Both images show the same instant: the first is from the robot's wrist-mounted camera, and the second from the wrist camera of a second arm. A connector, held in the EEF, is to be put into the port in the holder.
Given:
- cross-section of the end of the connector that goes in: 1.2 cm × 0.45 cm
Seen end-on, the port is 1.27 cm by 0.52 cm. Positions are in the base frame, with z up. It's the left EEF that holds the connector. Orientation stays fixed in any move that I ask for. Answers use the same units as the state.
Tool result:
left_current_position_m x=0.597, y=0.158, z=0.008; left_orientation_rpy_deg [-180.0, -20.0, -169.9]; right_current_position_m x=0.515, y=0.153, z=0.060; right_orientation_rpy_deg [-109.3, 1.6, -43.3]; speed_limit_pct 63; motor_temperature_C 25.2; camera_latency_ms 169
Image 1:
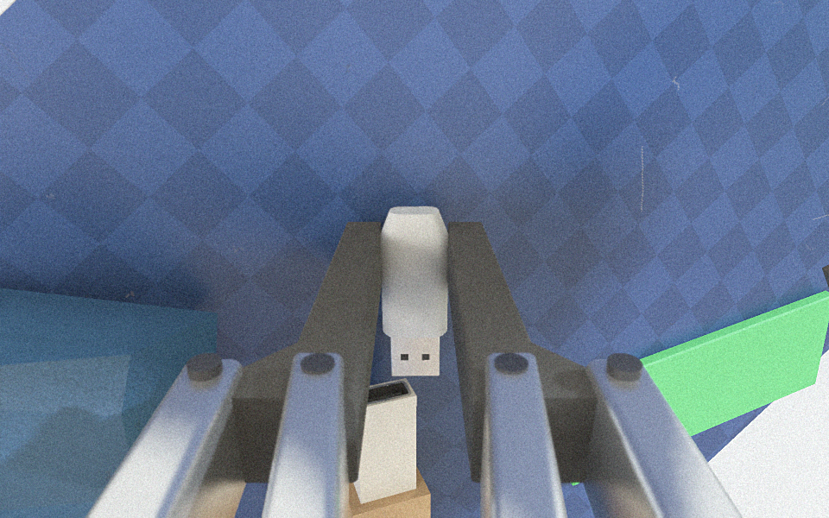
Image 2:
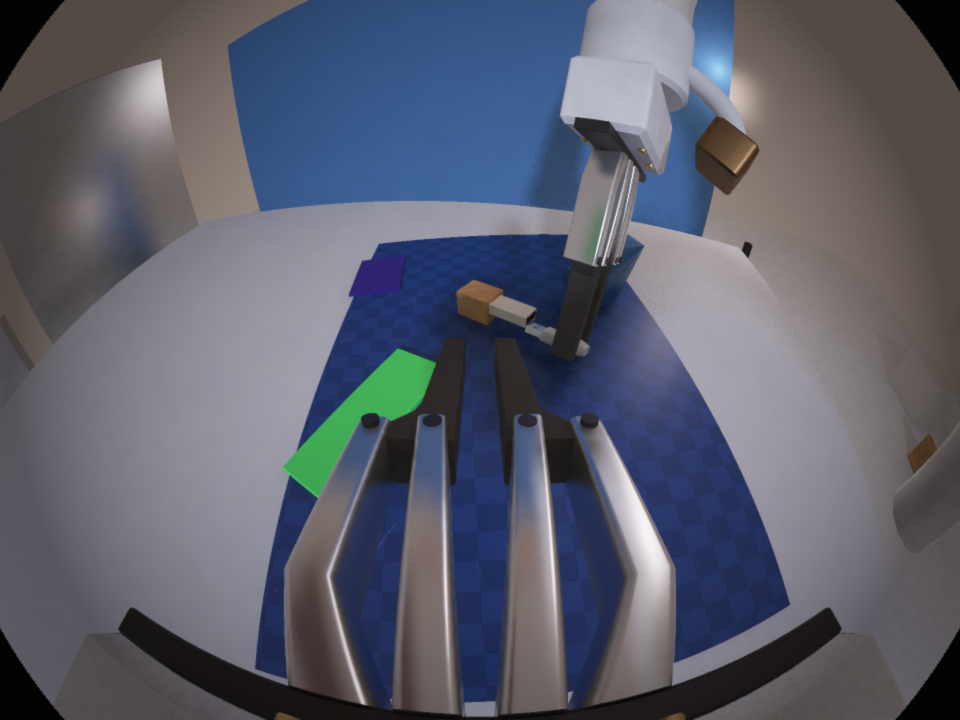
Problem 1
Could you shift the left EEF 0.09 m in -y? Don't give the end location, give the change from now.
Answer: x=0.000, y=-0.090, z=0.000
